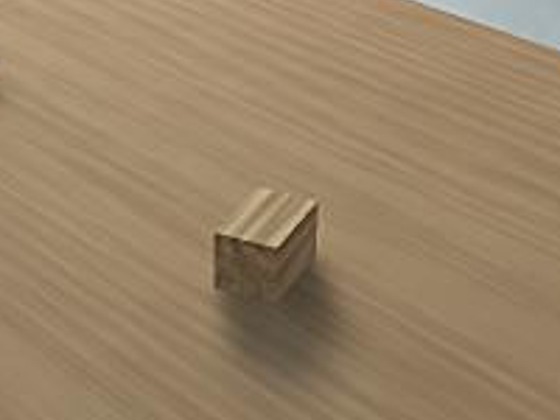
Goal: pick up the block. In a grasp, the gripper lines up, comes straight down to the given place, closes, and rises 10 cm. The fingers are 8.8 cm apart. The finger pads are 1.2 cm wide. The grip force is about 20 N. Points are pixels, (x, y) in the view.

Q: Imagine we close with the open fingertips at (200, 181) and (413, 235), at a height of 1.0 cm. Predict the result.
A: The fingers miss it, and close on air.
